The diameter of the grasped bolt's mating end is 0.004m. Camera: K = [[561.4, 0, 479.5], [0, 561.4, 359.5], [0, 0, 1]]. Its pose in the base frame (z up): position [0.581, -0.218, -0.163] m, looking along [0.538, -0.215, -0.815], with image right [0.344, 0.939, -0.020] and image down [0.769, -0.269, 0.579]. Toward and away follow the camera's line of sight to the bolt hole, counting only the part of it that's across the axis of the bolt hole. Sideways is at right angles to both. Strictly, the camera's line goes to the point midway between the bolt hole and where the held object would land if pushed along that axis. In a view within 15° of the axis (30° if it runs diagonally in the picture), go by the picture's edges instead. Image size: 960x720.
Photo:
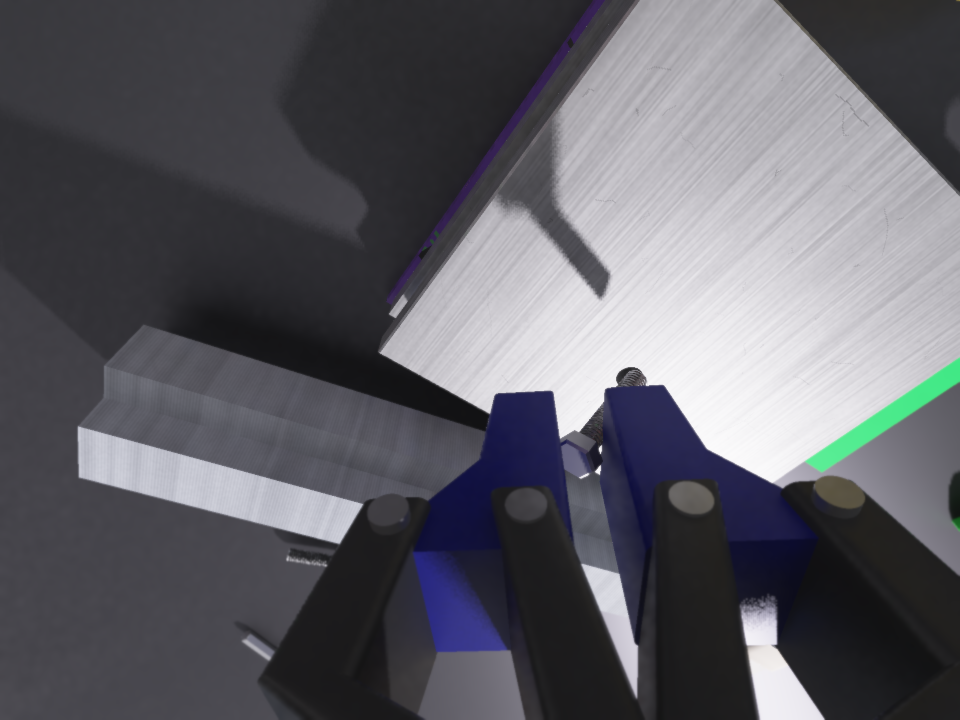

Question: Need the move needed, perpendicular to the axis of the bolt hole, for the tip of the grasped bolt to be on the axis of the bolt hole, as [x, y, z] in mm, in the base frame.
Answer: [5.7, -0.9, 0.0]

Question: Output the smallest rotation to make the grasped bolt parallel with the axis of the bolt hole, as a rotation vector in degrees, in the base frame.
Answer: [-34, 10, 0]

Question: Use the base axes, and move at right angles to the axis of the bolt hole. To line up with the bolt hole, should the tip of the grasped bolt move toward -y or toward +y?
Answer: -y

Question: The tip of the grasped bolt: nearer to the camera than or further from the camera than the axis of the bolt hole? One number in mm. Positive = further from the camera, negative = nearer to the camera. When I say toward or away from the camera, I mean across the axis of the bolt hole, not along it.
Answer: -5.6

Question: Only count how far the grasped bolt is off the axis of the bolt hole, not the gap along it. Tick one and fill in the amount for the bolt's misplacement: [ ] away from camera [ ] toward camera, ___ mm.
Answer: Toward camera, 5.6 mm

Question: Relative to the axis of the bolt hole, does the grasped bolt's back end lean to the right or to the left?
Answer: left

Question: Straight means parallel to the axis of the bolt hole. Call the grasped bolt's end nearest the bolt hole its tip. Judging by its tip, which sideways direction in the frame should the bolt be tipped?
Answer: Left
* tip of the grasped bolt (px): (637, 379)
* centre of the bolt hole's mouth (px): (629, 377)
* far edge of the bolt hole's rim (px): (632, 387)
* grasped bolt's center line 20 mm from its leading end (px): (582, 448)
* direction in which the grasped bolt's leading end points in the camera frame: [0.59, -0.50, 0.64]
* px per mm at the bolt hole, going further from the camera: 4.1
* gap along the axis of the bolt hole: 7.9 mm
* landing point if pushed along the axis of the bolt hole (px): (628, 353)
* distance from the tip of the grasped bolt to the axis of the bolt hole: 5.8 mm
